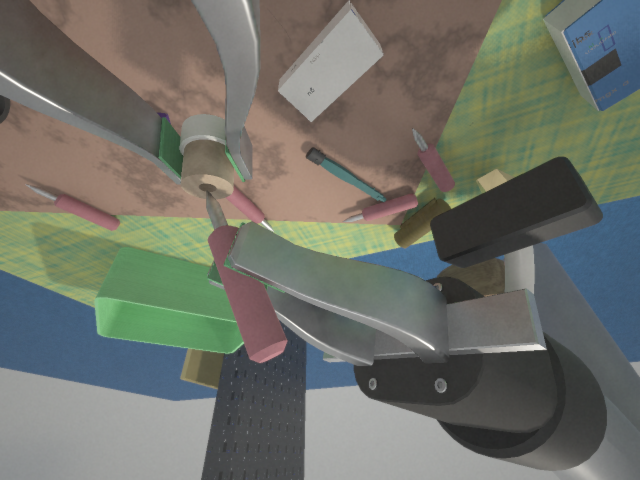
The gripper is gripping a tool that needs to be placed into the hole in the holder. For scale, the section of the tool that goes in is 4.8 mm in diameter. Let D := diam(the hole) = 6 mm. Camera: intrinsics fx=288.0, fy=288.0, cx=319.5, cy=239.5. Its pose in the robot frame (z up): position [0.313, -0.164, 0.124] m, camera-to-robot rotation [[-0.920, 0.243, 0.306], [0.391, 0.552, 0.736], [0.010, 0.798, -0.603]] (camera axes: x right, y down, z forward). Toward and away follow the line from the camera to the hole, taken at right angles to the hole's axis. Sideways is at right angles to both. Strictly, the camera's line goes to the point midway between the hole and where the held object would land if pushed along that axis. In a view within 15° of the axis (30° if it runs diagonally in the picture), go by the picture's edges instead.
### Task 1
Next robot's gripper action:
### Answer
Tilt the tool's back end 18 degrees left and 14 degrees to the far side, pivoting on its tip. Shift the tool 1.6 mm to the near side. Then guide it straight in.

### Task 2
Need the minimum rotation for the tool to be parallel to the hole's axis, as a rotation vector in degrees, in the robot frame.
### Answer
[3, 22, -7]

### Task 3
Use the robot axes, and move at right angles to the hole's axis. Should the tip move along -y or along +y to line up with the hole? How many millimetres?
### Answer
-y, 1.0 mm

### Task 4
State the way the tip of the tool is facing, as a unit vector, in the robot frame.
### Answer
[0.33, -0.33, -0.88]
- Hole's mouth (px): (207, 187)
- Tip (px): (207, 191)
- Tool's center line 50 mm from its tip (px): (256, 317)
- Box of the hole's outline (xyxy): [198, 183, 216, 192]
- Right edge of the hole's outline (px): (216, 189)

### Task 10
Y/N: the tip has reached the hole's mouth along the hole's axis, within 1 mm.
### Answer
Yes
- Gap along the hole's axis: 0.4 mm
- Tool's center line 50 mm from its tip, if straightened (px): (197, 336)
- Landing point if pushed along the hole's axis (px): (207, 190)
